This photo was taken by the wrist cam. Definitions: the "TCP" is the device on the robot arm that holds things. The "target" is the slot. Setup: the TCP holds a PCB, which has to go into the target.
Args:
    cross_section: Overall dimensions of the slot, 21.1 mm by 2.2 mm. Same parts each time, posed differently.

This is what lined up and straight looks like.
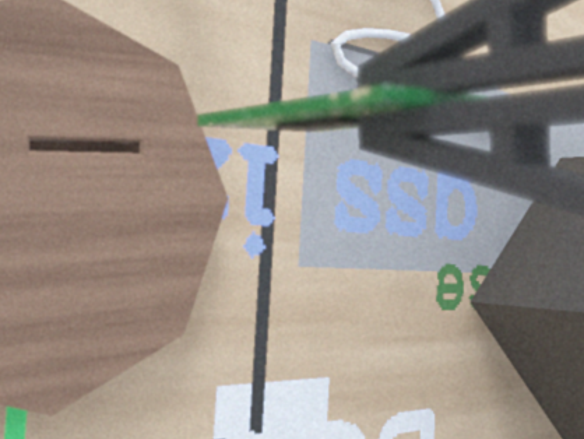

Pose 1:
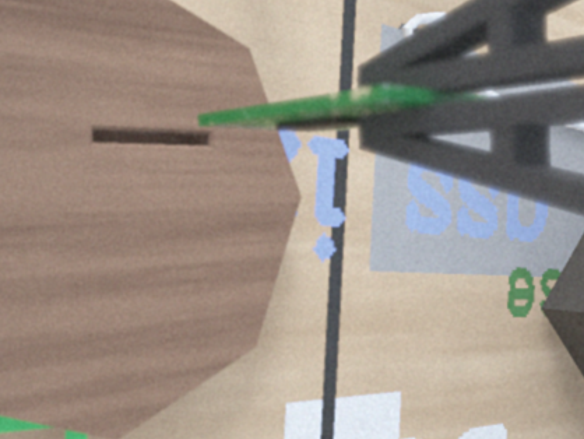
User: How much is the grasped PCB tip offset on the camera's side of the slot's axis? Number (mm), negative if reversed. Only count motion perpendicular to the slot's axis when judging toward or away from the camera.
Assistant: 0
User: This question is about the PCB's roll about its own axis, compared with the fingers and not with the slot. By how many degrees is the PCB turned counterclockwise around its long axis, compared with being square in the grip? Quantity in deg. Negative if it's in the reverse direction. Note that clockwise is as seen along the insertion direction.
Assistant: 0
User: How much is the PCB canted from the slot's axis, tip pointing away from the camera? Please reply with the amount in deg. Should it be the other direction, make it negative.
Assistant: 0
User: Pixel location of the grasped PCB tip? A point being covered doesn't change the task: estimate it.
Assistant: x=261, y=123

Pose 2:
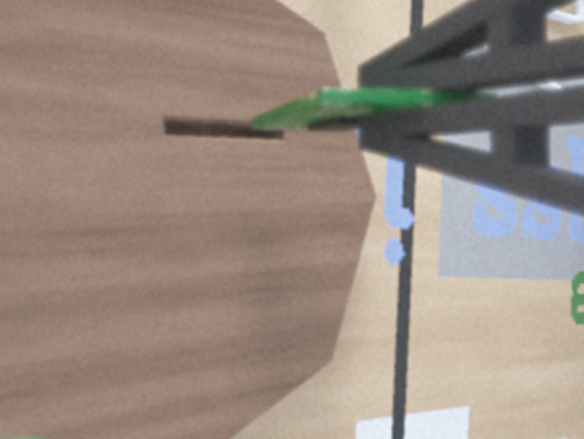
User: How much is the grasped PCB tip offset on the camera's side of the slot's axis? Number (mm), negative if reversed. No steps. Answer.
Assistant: -8
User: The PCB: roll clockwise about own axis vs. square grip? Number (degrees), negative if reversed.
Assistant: 0
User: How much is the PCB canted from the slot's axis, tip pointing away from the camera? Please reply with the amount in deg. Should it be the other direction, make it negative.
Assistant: +25
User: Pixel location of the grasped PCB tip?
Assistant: x=321, y=124
